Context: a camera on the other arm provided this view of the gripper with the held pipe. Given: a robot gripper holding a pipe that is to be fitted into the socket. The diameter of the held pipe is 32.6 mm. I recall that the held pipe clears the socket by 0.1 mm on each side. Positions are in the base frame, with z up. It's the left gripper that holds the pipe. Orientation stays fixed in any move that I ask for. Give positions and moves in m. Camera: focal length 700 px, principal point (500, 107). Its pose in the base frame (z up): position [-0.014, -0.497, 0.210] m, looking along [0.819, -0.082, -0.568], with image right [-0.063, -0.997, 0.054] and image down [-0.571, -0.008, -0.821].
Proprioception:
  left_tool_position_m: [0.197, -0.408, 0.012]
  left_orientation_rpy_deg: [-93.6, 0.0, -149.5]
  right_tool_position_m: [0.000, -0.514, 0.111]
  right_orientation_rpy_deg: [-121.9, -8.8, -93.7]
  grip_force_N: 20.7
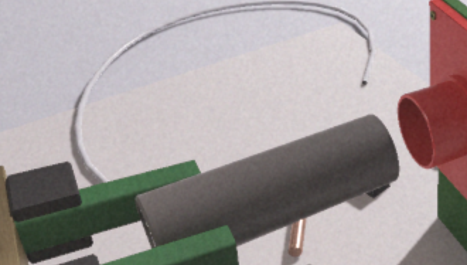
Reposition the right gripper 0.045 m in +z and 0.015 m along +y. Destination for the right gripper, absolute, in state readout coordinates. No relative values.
[0.000, -0.499, 0.156]
